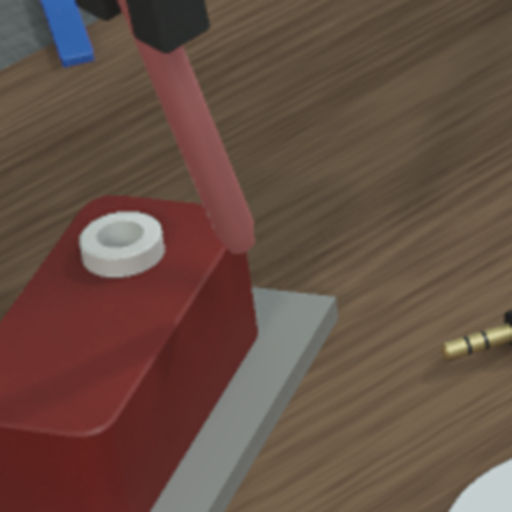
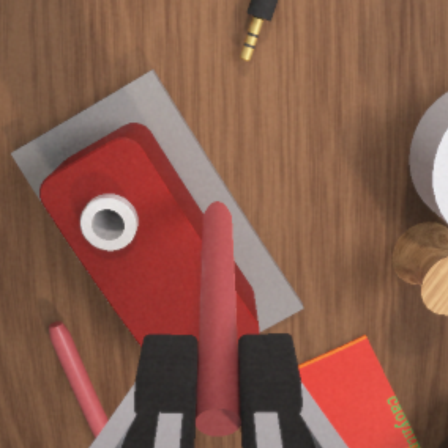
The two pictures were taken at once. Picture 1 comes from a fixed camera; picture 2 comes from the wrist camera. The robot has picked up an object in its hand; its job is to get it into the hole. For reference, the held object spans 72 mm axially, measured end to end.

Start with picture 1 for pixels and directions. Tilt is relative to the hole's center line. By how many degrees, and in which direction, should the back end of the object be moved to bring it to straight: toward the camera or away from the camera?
7°, away from the camera

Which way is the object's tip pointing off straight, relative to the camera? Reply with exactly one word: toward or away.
away

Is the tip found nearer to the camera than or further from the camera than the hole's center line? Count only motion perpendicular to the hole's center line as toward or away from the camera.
nearer
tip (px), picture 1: x=241, y=244
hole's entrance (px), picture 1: x=120, y=234
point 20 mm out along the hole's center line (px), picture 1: x=104, y=143
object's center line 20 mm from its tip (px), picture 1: x=207, y=163
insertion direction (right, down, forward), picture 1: [0.16, 0.80, 0.58]
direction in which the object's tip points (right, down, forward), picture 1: [0.33, 0.68, 0.65]
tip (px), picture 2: x=217, y=209
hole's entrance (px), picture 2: x=107, y=224
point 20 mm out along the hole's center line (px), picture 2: x=94, y=249
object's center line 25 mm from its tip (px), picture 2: x=217, y=264
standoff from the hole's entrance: 7 mm
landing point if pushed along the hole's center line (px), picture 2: x=217, y=201
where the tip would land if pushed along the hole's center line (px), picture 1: x=246, y=278

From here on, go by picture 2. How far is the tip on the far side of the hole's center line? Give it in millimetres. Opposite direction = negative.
-14

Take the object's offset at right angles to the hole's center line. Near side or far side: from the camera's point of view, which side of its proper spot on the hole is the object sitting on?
Near side
